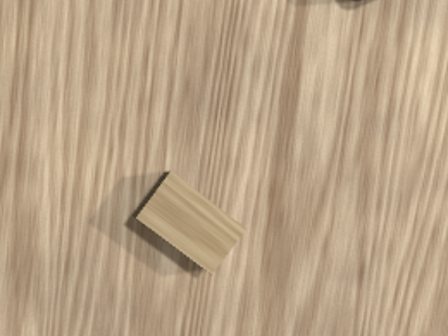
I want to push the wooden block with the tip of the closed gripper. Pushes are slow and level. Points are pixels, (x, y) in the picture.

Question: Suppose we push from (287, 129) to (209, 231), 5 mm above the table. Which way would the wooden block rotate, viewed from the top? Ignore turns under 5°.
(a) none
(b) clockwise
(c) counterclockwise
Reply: b
